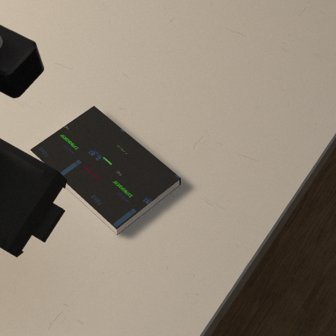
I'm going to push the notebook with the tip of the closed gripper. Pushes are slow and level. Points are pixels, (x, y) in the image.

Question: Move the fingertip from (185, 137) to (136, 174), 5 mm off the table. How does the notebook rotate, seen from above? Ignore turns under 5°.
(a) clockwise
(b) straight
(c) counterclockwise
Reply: a
